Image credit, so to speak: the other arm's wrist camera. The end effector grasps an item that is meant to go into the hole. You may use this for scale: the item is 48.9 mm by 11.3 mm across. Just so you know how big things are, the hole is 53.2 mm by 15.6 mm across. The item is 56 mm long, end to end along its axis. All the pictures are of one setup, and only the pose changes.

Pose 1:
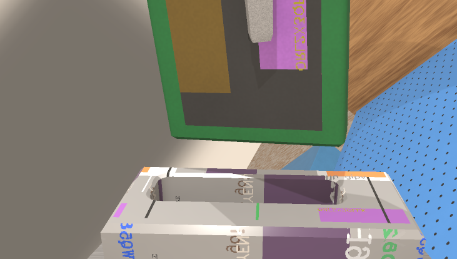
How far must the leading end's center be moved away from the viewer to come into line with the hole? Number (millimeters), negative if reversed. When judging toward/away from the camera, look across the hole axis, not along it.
-5
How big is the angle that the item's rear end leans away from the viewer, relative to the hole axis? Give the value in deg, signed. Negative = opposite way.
-4
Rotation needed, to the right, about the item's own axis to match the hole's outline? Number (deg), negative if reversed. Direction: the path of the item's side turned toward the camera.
13
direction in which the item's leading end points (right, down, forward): [0.06, 0.89, 0.45]

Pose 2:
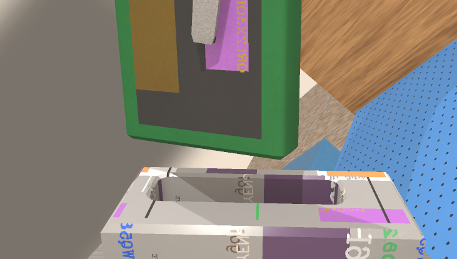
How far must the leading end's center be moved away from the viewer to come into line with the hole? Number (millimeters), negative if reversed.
-2
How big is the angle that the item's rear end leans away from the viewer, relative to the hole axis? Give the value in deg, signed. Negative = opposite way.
6
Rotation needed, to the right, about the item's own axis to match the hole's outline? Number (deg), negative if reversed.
25
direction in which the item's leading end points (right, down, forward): [0.00, 0.96, 0.29]

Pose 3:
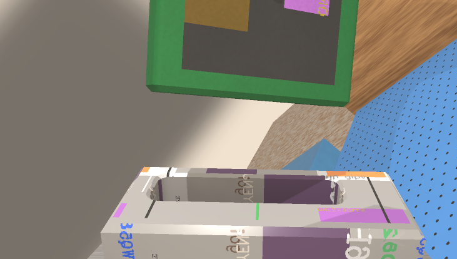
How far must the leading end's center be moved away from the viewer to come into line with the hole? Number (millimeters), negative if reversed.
9
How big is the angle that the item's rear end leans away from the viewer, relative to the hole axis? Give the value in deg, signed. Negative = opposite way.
17
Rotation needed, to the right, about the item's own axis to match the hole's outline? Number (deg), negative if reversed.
-24
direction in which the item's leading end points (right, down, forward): [-0.07, 0.99, 0.09]

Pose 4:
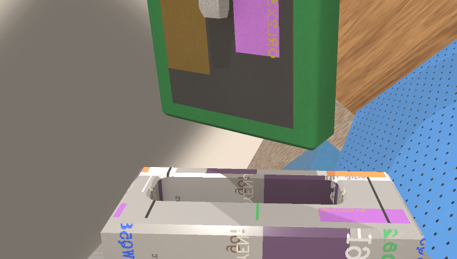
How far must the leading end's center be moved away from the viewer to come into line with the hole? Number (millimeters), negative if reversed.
1
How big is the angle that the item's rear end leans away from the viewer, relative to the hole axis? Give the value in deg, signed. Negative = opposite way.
-3
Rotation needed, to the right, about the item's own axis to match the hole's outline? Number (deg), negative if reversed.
33
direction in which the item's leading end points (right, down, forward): [0.03, 0.90, 0.43]
